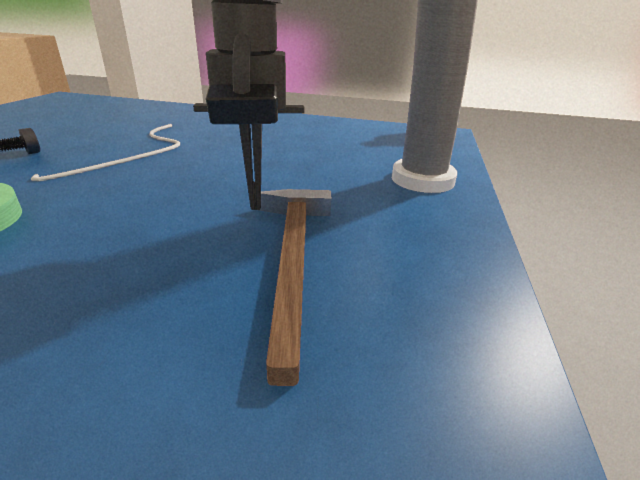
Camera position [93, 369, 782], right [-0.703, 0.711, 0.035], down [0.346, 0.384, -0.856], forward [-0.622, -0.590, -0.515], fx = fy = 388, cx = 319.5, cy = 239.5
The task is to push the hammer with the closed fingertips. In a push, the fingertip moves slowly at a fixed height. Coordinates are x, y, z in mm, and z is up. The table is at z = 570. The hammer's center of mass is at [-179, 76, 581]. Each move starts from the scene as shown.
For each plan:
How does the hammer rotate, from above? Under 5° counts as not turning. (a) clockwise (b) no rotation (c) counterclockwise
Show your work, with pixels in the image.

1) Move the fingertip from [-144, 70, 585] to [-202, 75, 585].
Center of mass: [299, 210]
Path: [271, 214] to [313, 201]
Looking along the push, its line passes 3 mm left of the center of mass.
That leaves almost no lever to turn it.
Answer: b

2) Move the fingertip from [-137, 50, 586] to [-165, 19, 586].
Center of mass: [299, 210]
Path: [255, 209] to [258, 193]
Looking along the push, its line passes 49 mm left of the center of mass.
Pushing on the left turns it clockwise.
Answer: a

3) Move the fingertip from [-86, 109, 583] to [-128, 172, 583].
Center of mass: [299, 210]
Path: [250, 248] to [329, 259]
Looking along the push, its line passes 95 mm right of the center of mass.
Pushing on the right turns it counterclockwise.
Answer: c
